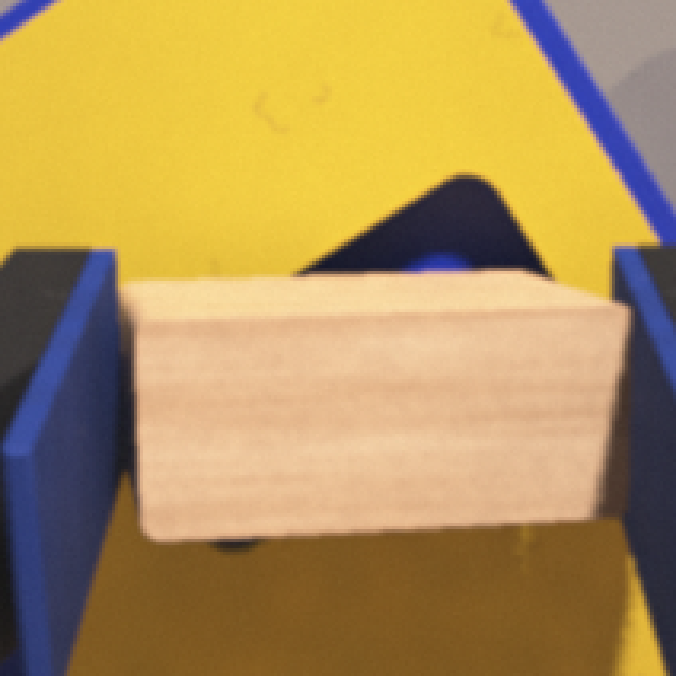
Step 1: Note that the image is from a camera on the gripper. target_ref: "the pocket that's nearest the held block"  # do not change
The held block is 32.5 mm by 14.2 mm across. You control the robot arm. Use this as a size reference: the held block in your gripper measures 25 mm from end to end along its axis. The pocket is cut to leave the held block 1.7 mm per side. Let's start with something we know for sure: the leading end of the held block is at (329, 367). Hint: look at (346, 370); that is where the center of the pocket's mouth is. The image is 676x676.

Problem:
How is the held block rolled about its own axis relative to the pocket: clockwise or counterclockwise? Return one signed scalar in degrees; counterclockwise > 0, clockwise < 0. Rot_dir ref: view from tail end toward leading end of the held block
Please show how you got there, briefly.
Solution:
Across its leading end, its midline runs from (328, 275) to (330, 457)
Matched to the pocket, that would run from (279, 292) to (379, 441)
So it's rolled about 33° clockwise
Answer: -33
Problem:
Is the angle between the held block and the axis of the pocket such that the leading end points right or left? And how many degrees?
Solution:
11 degrees left
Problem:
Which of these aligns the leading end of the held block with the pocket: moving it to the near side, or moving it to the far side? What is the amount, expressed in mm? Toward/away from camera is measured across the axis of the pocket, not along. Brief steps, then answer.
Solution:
Leading end at (329, 367), pocket at (346, 370)
Gap along the axis ≈ 4.7 mm
Pushed straight in, it lands at (333, 351)
Its miss has a component of 15.7 px to the near side
Scale that way ≈ 12.05 px/mm
Offset = 15.7 / 12.05 = 1.3 mm
Answer: 1.3 mm to the far side
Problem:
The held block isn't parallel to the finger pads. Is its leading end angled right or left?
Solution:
left
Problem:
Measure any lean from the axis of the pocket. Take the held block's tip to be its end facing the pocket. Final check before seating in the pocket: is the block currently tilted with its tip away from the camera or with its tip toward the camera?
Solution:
It is tilted with its tip 11° away from the camera.
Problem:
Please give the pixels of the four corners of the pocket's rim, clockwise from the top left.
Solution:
(102, 394), (478, 158), (596, 345), (223, 566)
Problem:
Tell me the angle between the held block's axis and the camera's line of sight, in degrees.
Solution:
12
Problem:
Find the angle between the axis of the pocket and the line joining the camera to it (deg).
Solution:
17
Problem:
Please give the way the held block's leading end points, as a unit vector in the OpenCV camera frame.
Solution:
[-0.15, -0.12, 0.98]
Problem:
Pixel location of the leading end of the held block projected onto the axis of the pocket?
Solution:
(342, 387)
